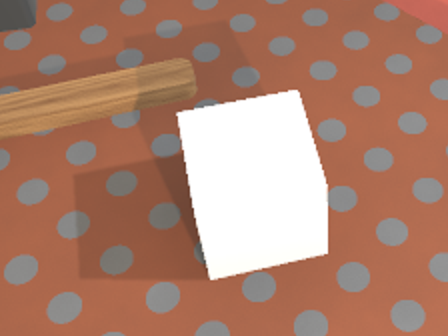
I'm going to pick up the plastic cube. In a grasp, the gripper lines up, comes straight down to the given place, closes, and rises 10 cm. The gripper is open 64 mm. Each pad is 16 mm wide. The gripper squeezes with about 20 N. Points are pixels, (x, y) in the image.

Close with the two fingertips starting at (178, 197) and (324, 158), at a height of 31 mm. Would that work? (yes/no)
yes
